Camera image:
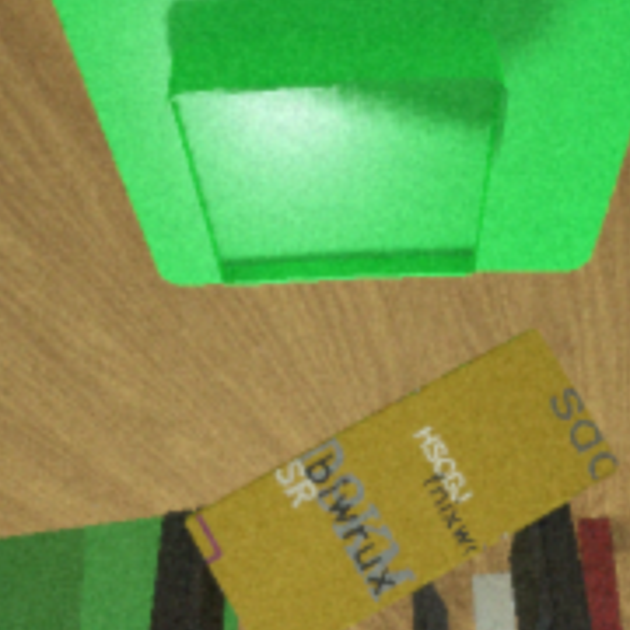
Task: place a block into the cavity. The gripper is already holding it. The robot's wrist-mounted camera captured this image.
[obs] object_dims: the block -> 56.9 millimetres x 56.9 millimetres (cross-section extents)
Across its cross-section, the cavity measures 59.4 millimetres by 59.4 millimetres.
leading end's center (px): (356, 454)
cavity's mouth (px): (343, 192)
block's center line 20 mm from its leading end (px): (415, 557)
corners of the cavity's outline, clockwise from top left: (169, 101), (502, 83), (475, 272), (222, 283)
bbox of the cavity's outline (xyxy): [169, 83, 502, 283]
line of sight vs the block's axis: 82°
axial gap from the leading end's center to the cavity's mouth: 60.2 mm
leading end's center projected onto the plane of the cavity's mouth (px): (344, 187)
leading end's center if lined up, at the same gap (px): (355, 458)
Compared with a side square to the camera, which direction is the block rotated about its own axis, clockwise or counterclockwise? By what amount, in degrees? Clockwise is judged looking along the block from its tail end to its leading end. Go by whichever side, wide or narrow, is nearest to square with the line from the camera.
clockwise, 7°
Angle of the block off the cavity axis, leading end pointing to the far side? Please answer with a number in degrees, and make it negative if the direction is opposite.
-15
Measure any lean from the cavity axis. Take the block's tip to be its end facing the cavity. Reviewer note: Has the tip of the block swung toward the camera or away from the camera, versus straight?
The tip has swung 15° toward the camera.
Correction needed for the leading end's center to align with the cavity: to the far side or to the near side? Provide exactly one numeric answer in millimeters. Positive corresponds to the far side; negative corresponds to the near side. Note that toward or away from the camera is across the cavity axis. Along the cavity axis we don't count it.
1.5
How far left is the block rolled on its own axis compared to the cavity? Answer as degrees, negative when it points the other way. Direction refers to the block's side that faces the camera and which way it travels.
0
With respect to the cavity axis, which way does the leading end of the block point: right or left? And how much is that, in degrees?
left, 28°
